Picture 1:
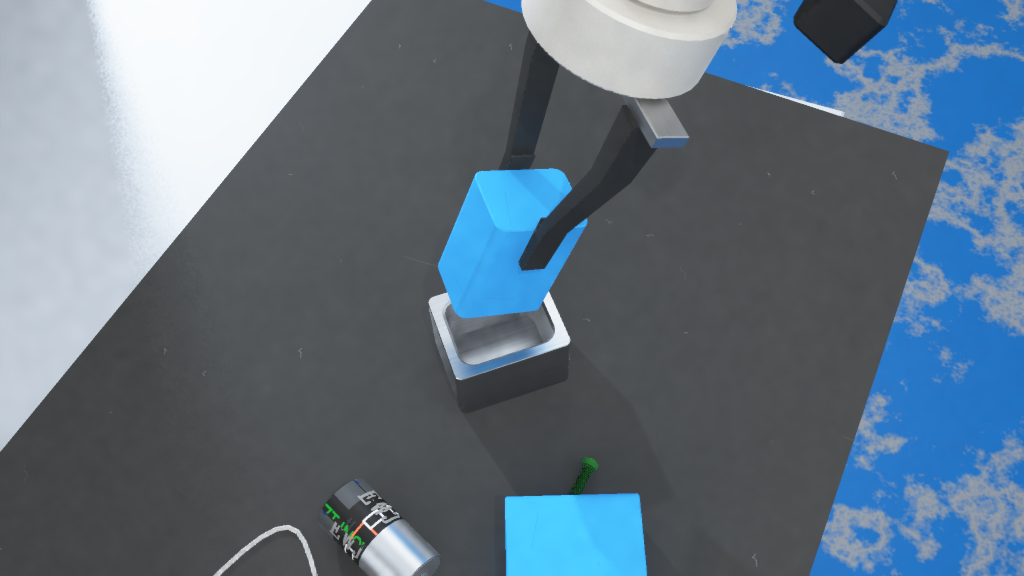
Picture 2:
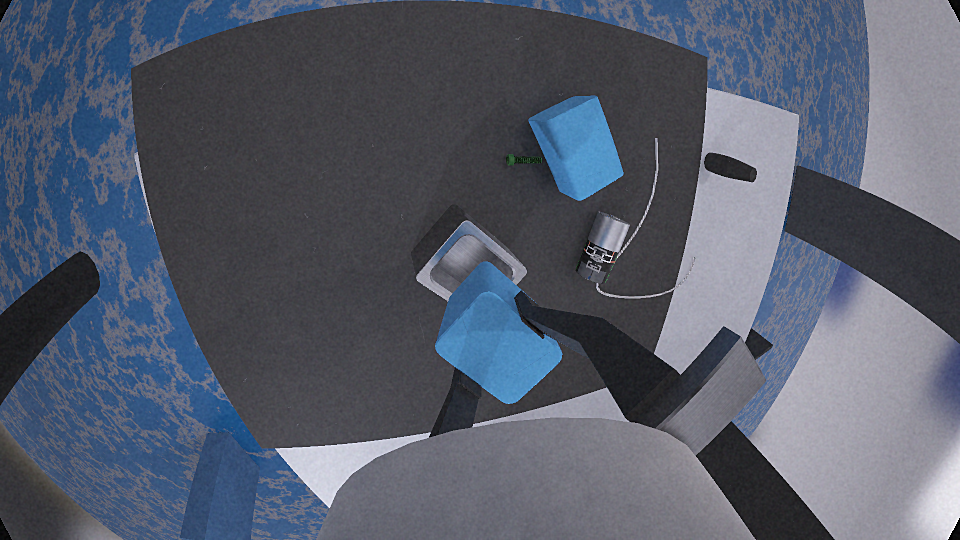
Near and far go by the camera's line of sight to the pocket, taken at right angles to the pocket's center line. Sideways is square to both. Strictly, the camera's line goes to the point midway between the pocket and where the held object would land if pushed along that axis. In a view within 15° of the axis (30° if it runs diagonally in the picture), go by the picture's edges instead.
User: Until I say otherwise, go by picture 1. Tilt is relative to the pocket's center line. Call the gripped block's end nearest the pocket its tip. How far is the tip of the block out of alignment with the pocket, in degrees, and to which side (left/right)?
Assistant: 20 degrees, left

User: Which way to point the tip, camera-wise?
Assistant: Away from the camera.

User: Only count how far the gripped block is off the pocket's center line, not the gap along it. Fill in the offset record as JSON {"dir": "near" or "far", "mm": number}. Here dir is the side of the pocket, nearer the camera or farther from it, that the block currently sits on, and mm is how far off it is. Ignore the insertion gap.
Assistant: {"dir": "near", "mm": 1.1}

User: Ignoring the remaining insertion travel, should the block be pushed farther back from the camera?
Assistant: Yes.

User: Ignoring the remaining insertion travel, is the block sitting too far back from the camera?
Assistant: No.

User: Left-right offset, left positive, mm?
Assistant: 3.6 mm

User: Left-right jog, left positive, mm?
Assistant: -3.6 mm
